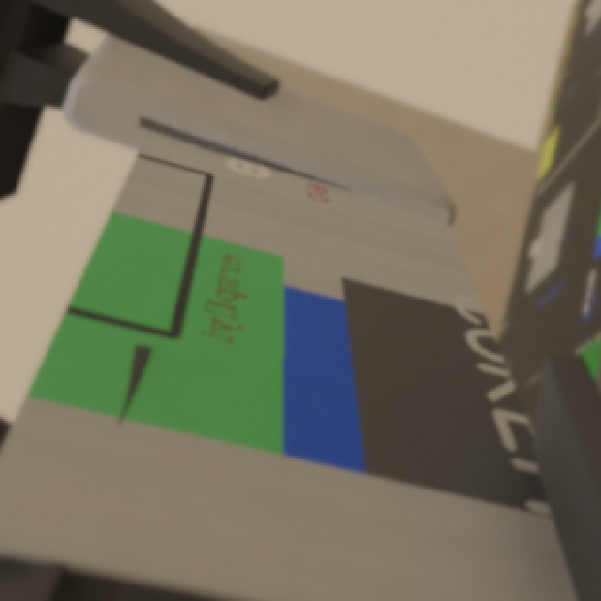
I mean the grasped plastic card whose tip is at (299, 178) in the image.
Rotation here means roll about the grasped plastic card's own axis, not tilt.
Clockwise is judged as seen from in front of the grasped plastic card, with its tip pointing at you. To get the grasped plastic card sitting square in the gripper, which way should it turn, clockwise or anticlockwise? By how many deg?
Clockwise, 18 degrees
